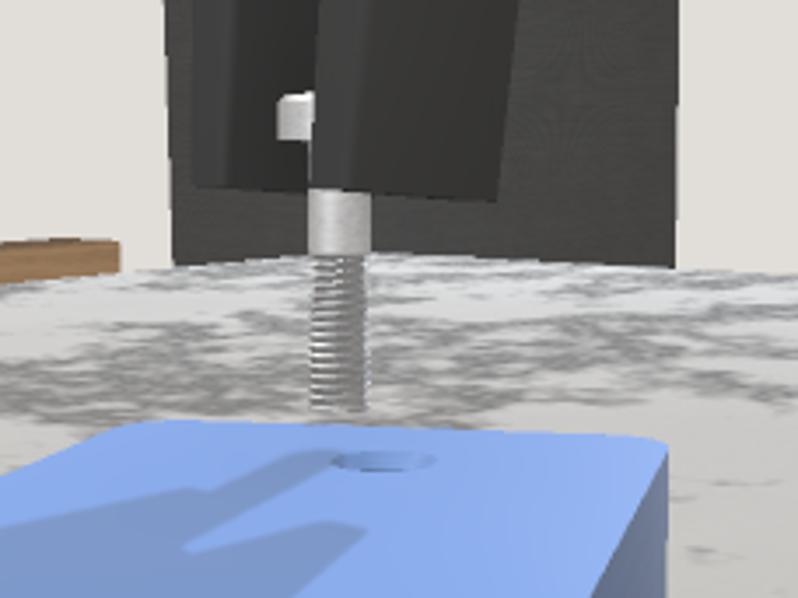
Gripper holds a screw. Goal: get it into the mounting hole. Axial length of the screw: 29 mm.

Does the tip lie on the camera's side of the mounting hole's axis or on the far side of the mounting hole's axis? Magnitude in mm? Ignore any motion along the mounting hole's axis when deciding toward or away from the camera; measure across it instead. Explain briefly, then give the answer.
Tip at [338, 409], mounting hole at [384, 460]
Gap along the axis ≈ 3.4 mm
Pushed straight in, it lands at [339, 445]
Its miss has a component of 16.3 px away from the camera
Scale that way ≈ 2.1 px/mm
Offset = 16.3 / 2.1 = 7.8 mm
=> Far side, 7.8 mm
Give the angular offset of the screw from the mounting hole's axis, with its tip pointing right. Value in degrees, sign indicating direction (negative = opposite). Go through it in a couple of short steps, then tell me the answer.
Tip at [338, 409]
10 mm back along its center line: [339, 302]
If it were straight, that would be at [336, 302]
The difference has a component of 2.6 px right
At about 10.8 px/mm, that's 2.6 / 10.8 = 0.2 mm
Its tail end leans asin(0.2 / 10) = 1° that way, so its tip points left
=> -1
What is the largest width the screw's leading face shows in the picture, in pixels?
61 px
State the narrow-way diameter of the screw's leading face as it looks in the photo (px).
9 px
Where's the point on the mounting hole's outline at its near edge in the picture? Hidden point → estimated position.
[385, 468]
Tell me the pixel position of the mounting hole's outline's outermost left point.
[345, 461]
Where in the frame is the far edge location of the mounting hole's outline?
[383, 453]
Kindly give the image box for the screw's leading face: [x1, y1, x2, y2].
[308, 404, 369, 413]
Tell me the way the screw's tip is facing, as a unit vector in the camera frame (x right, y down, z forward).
[-0.01, 0.99, 0.14]
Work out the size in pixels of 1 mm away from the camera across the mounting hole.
2.2
